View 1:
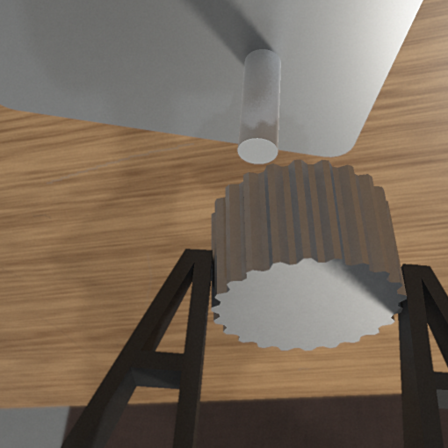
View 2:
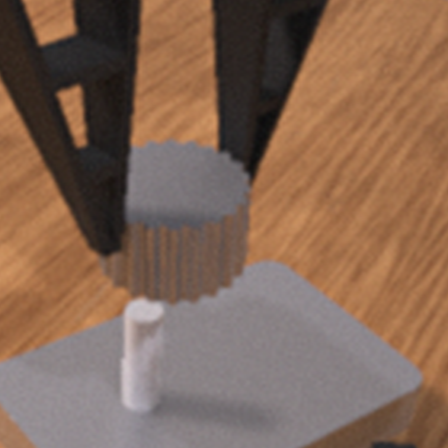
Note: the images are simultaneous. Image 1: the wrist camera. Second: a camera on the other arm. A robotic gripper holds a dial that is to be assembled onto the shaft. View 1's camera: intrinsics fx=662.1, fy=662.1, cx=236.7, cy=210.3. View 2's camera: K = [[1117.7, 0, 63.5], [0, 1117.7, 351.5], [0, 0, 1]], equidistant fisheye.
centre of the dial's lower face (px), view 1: (299, 216)
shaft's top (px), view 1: (257, 151)
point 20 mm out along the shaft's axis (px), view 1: (252, 234)
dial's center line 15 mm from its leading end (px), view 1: (307, 298)
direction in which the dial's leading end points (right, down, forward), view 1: [-0.02, -0.81, 0.59]
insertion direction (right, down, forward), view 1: [0.06, -0.82, 0.57]
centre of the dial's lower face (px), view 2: (171, 255)
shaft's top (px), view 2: (144, 310)
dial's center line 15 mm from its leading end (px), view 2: (172, 191)
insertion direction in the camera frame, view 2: [0.01, 0.77, 0.64]
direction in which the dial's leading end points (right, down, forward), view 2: [0.06, 0.72, 0.69]
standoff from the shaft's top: 25.2 mm
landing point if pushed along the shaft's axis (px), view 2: (165, 357)
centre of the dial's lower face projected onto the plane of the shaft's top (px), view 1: (300, 103)
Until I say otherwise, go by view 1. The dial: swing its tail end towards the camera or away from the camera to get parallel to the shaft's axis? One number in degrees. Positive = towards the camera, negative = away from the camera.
-2
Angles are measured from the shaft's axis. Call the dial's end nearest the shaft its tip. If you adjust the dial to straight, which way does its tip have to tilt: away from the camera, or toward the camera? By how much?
Toward the camera, 2 degrees
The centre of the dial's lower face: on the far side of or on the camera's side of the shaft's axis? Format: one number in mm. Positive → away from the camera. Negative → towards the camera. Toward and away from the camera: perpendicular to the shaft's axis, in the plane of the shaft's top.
-14.1
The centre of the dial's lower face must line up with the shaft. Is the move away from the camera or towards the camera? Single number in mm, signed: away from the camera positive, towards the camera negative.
14.1
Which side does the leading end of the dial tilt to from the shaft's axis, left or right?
left
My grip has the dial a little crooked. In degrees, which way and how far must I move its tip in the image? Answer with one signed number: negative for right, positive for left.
-5°
